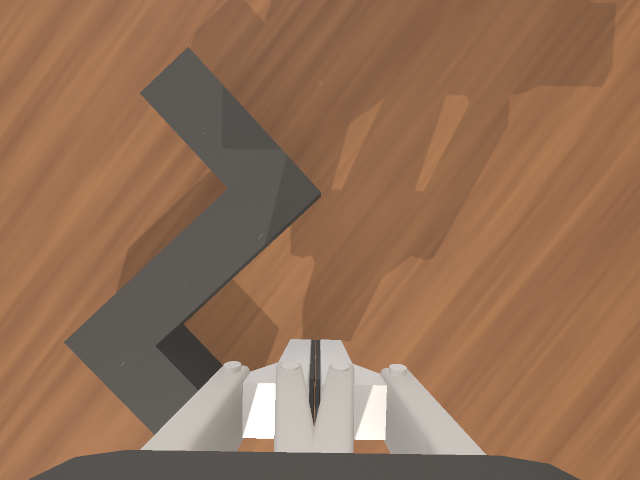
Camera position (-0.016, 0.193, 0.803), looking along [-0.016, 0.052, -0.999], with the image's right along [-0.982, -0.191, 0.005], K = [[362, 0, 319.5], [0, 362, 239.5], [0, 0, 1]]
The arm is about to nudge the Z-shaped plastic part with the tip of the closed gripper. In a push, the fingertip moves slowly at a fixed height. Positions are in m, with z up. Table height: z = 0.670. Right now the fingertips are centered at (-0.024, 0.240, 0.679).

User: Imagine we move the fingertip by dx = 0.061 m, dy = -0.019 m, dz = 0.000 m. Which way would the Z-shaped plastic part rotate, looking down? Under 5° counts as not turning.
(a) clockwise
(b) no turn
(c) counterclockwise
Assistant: a

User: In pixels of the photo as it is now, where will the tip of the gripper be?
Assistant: (151, 271)

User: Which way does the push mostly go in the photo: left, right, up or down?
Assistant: left
